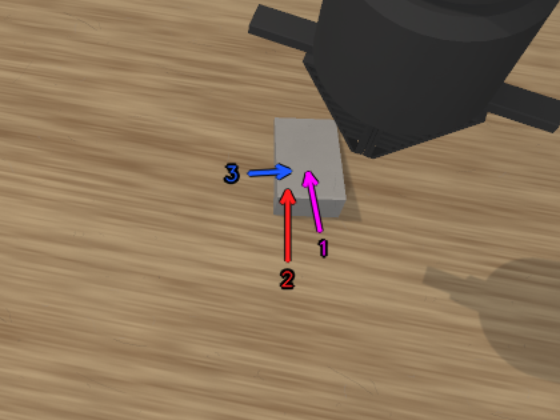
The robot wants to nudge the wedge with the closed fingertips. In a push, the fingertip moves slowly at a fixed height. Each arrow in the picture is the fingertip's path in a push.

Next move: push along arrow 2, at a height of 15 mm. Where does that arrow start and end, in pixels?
From [287, 260] to [287, 191]

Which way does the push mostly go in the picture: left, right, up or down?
up

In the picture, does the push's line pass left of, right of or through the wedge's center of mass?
Left of it

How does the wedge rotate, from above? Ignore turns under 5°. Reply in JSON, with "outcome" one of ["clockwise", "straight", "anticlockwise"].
{"outcome": "clockwise"}
